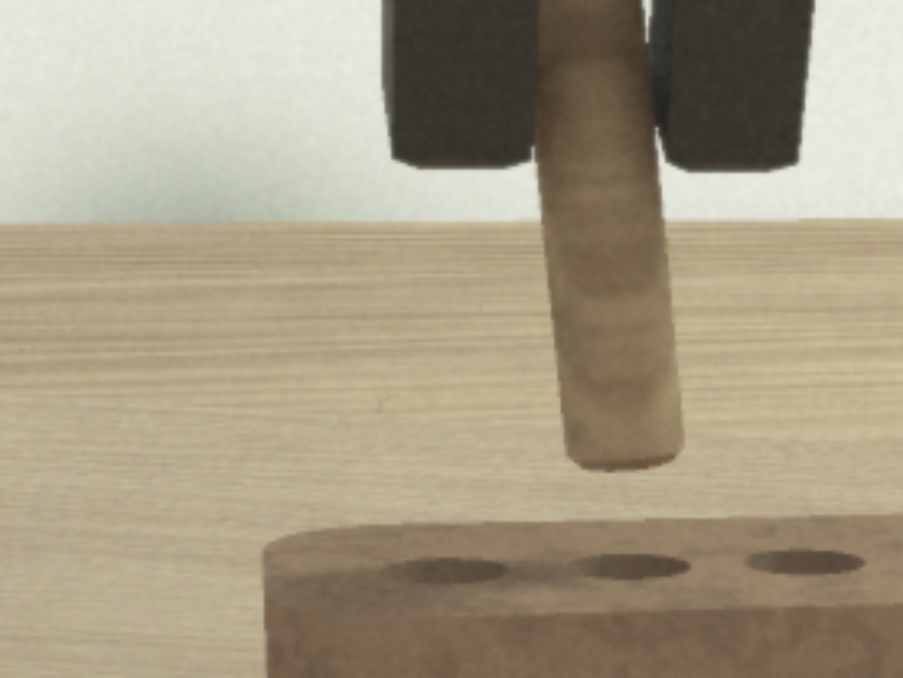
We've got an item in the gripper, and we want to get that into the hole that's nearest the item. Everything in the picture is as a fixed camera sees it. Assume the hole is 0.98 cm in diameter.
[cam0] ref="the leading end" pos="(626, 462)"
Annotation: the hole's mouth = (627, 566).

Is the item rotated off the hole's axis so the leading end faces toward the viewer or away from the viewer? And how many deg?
1° away
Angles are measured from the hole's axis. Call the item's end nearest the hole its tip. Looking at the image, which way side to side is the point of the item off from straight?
Right
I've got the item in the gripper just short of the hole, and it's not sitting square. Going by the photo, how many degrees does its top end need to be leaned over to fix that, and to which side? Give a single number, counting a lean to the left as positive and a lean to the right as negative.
-5°
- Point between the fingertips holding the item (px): (589, 145)
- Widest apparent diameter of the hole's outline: 127 px
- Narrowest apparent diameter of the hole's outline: 26 px
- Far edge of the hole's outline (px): (627, 553)
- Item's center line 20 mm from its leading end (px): (601, 204)
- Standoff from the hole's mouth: 8.2 mm
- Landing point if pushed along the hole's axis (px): (627, 565)
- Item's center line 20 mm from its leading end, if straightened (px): (624, 203)
